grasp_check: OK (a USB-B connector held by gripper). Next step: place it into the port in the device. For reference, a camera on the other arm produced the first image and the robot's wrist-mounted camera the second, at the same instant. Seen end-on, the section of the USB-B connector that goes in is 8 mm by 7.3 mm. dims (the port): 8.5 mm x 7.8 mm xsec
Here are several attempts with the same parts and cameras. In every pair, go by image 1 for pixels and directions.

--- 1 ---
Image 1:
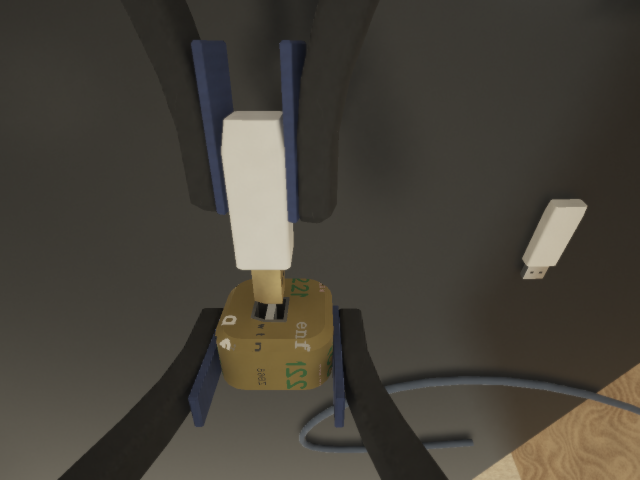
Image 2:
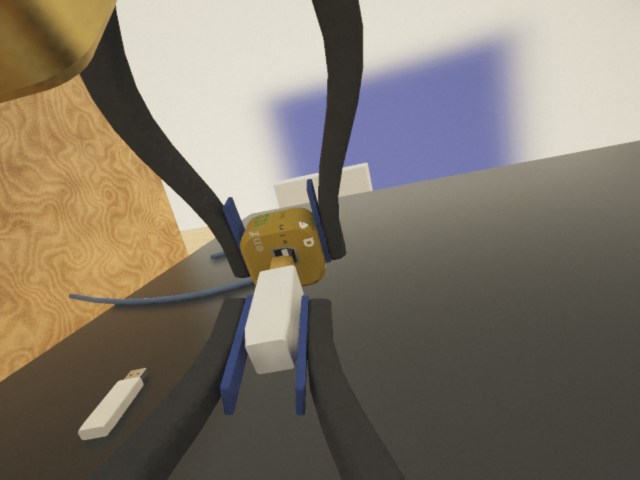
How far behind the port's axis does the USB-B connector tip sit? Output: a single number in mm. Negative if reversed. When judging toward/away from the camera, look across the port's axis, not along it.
0.1
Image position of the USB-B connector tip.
(270, 294)
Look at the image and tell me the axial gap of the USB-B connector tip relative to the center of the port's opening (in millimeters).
4.8

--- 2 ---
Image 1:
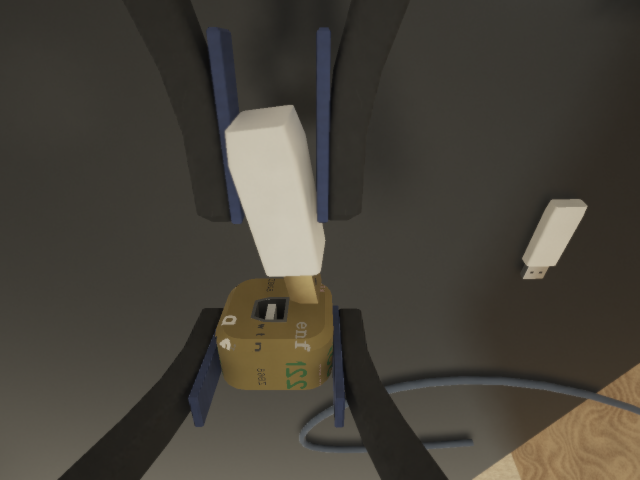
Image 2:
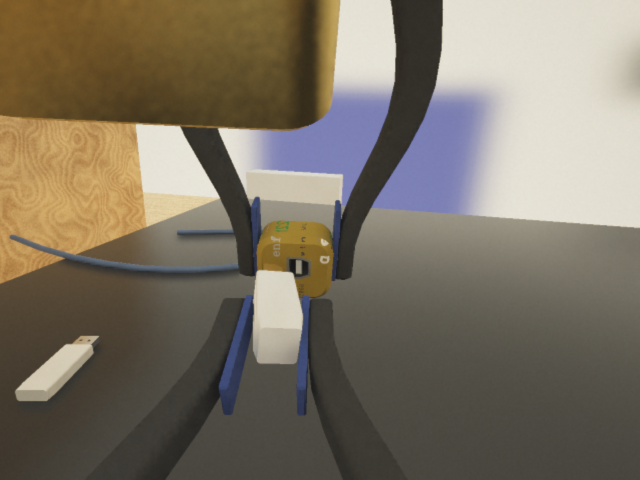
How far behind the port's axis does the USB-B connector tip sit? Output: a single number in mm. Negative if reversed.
-2.8
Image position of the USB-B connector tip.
(306, 292)
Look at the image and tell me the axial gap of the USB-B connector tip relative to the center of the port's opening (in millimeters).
7.0

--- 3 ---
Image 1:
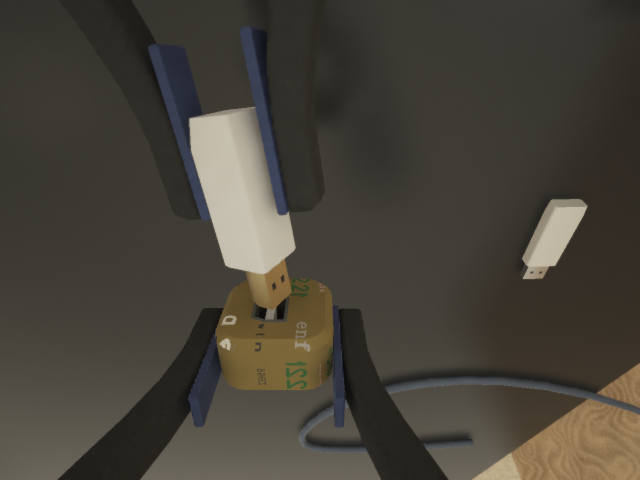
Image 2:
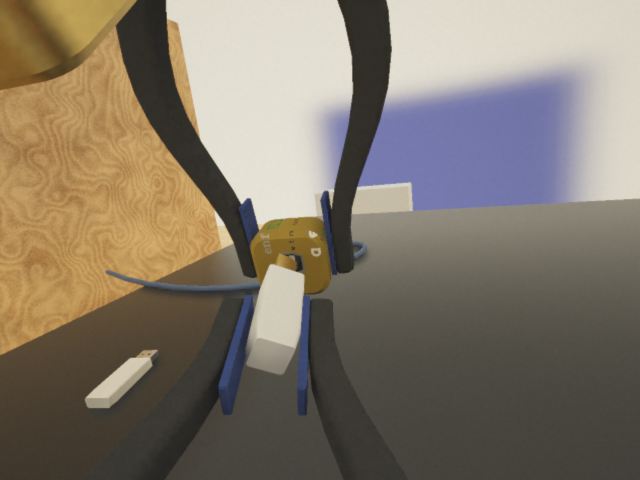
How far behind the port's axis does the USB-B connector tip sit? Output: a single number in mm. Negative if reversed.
-3.2
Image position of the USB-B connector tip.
(271, 298)
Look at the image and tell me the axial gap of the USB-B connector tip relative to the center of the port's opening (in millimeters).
6.0
